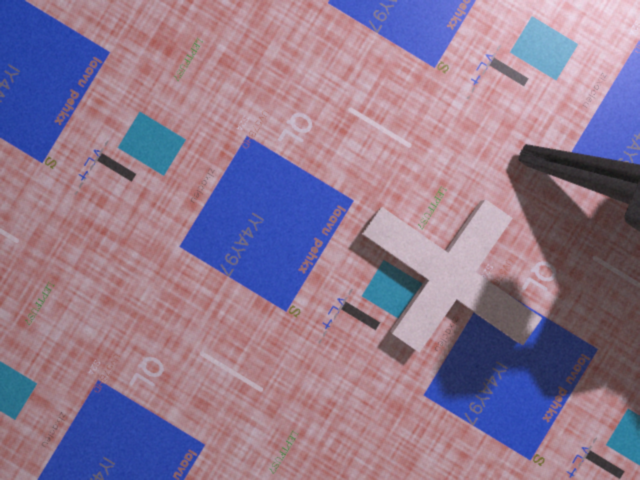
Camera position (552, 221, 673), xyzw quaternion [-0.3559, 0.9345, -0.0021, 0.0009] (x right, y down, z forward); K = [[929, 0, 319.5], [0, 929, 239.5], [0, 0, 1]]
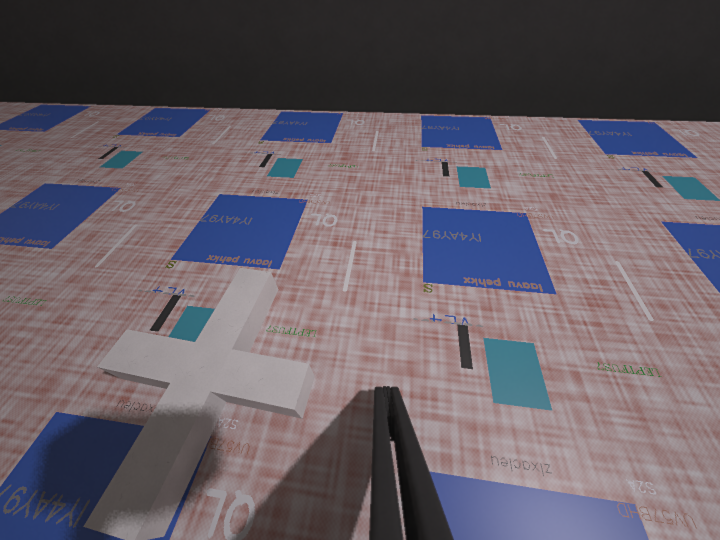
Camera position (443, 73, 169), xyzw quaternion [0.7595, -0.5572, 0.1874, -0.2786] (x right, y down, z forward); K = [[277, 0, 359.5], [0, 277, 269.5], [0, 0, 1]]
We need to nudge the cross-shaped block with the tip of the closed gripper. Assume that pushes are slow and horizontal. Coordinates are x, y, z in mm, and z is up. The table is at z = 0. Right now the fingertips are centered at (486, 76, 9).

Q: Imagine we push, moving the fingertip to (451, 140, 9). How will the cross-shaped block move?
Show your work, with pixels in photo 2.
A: The push goes from (386, 396) to (249, 423).
In photo 2, it goes mostly left.
The center of mass is at (210, 371).
The push's line passes below the center of mass.
Pushing left, below the center of mass, turns it clockwise.
Answer: It slides, and turns clockwise by about 15° (seen from above).

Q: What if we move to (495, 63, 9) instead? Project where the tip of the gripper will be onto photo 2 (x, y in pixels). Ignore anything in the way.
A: (414, 387)

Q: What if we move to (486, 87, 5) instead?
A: (367, 392)
